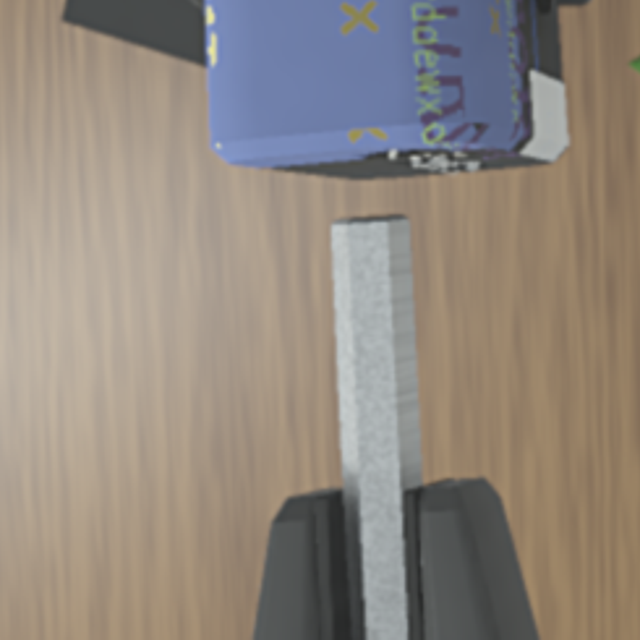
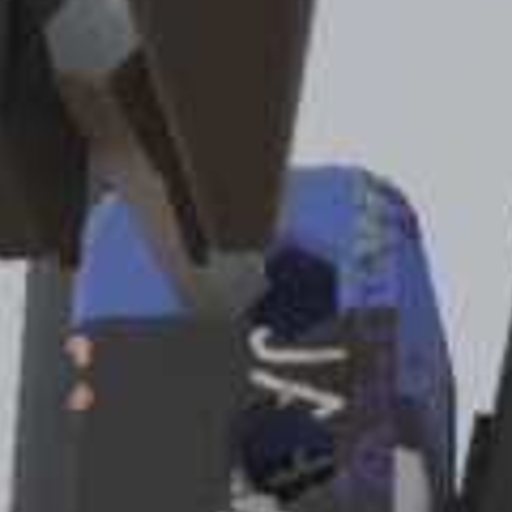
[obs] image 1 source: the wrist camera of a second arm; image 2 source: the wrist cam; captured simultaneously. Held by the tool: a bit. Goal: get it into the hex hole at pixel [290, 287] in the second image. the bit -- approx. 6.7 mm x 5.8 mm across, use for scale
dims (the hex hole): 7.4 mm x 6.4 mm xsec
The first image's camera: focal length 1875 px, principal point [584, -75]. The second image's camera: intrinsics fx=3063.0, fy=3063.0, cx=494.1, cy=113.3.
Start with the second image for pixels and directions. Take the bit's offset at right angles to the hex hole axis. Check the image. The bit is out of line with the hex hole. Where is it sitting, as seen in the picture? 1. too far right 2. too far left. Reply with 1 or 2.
2
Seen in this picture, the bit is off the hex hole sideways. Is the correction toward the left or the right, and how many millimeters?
Toward the right, 4 mm
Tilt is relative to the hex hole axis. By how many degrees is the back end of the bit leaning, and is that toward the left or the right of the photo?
3°, toward the left.
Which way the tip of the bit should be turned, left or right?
It should be turned to the left.
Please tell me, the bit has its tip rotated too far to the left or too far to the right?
Too far to the right.
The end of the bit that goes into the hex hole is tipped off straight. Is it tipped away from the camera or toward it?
away
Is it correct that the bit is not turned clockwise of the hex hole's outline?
Yes
